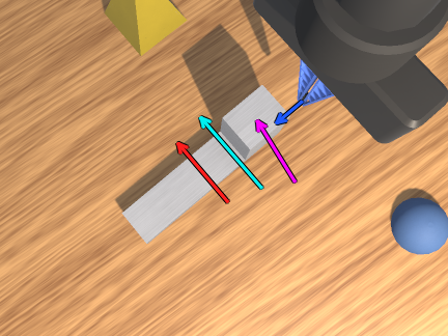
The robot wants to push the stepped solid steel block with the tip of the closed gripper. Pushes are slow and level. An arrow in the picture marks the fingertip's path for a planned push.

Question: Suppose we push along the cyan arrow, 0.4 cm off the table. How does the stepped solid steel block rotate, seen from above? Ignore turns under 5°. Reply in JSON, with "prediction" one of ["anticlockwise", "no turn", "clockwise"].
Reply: {"prediction": "anticlockwise"}
